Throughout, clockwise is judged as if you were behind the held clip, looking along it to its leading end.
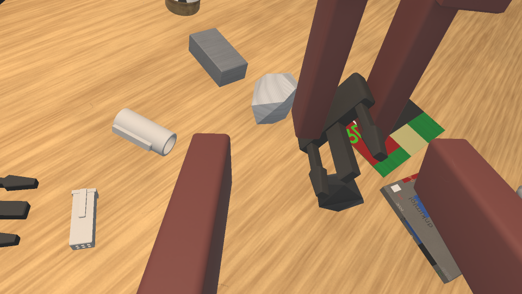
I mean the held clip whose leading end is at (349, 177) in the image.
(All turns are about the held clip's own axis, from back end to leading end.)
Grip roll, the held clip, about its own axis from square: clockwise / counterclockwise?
Counterclockwise
